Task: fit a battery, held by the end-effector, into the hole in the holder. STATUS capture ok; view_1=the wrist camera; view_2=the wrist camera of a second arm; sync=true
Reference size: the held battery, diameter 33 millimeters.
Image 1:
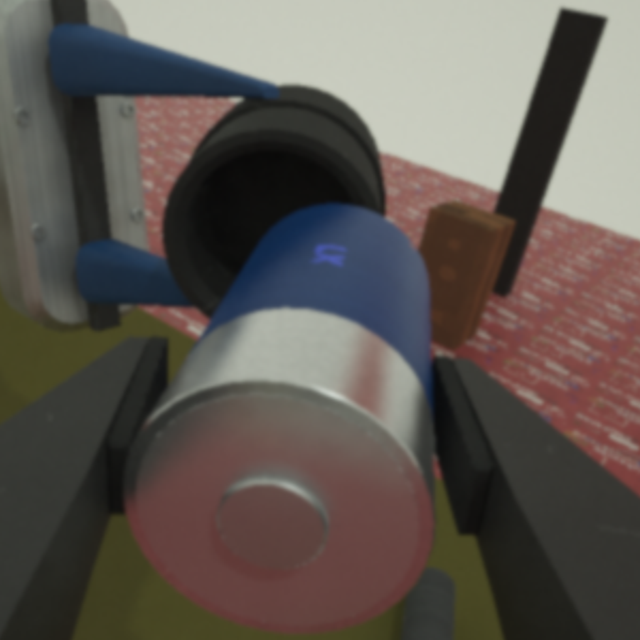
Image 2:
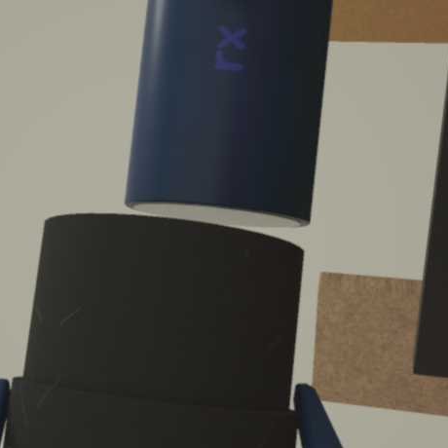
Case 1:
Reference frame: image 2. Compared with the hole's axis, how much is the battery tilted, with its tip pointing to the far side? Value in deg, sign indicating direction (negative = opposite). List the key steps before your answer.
Tip at [216, 216]
30 mm back along its center line: [234, 51]
If it were straight, that would be at [233, 56]
The difference has a component of 5.5 px to the near side
At about 2.13 px/mm, that's 5.5 / 2.13 = 2.6 mm
Its rear end leans asin(2.6 / 30) = 5° that way, so its tip points to the far side
Answer: 5
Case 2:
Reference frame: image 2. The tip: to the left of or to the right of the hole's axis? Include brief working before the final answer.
Tip at [216, 216], hole at [173, 240]
Gap along the axis ≈ 7.0 mm
Pushed straight in, it lands at [211, 255]
Its miss has a component of 39.9 px right
Scale that way ≈ 5.92 px/mm
Offset = 39.9 / 5.92 = 6.7 mm
Answer: Right
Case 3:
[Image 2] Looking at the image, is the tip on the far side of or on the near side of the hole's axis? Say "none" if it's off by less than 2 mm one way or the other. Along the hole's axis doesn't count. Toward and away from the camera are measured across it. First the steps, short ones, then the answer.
Image 2: tip at [216, 216], hole at [173, 240]
Image 1: tip at [336, 291], hole at [271, 241]
Let g be the gap along the axis, d the offset away from image 2's camera, and s the offset to the right in image 2
s ≈ 6.7 mm
In image 2 it looks 5.1 mm out along the axis: 0.99 g - 0.14 d = 5.1
In image 1 it looks 13.9 mm across the axis (right is positive): 0.96 d + 0.3 s = 13.9
Solving: g = 6.9 mm, d = 12.4 mm
Answer: Far side
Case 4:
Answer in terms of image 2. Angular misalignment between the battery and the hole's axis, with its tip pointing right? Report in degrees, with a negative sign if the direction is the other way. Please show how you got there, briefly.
Tip at [216, 216]
30 mm back along its center line: [234, 51]
If it were straight, that would be at [233, 56]
The difference has a component of 0.6 px left
At about 5.53 px/mm, that's 0.6 / 5.53 = 0.1 mm
Its rear end leans asin(0.1 / 30) = 0° that way
Answer: 0
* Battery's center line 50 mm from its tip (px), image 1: [291, 455]
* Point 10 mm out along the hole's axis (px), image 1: [265, 260]
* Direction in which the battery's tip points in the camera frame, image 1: [0.16, -0.39, 0.91]
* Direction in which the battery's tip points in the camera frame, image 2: [-0.11, 0.99, -0.05]
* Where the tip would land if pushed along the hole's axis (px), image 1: [337, 277]
